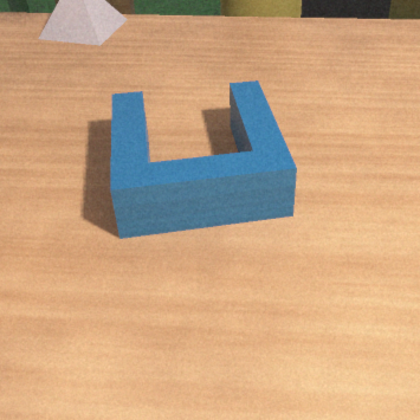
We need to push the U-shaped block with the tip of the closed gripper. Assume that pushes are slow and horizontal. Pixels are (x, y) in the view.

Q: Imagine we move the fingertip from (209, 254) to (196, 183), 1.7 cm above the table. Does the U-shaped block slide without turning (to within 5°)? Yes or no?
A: Yes
